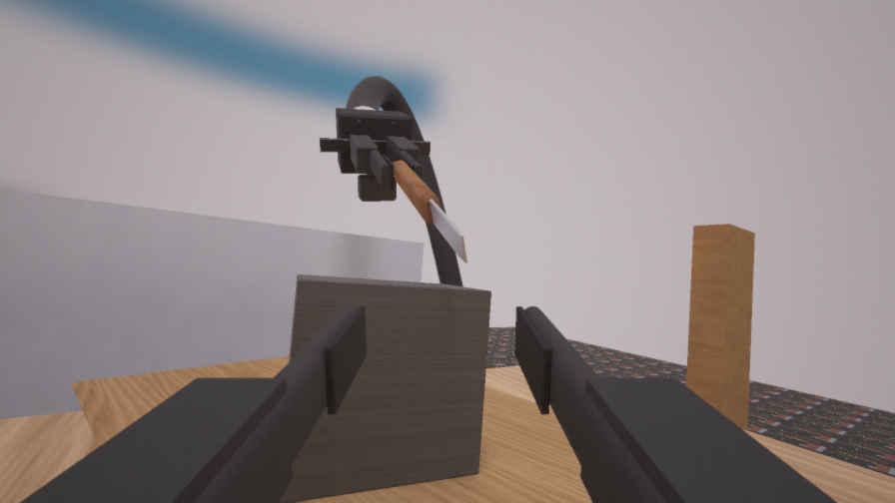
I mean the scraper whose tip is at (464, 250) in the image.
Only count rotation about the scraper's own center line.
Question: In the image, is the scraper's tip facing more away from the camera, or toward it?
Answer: toward

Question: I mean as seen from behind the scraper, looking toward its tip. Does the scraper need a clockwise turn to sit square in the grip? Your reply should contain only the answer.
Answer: no

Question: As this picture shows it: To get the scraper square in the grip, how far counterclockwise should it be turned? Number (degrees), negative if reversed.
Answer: -15

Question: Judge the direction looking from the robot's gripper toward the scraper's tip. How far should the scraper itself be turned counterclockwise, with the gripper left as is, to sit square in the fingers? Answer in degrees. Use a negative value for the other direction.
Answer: 15
